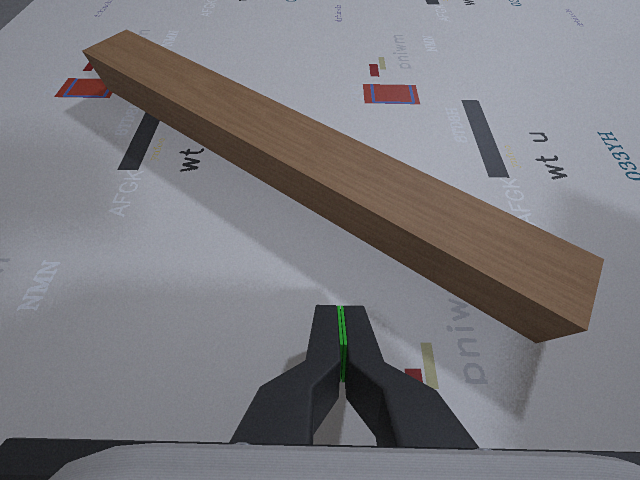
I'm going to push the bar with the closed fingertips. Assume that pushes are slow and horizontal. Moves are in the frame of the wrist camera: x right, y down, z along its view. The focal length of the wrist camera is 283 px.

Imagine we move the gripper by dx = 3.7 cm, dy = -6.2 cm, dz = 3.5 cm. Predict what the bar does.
It slides, and turns counterclockwise by about 20° (seen from above).

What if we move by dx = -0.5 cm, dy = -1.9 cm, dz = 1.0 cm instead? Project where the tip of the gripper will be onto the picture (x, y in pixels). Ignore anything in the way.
(323, 263)

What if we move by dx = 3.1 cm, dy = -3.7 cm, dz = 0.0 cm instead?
(434, 210)

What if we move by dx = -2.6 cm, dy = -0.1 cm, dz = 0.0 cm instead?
(257, 321)

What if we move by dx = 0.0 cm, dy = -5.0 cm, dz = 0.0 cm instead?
(339, 170)

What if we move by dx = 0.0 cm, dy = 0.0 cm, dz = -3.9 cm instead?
(352, 383)
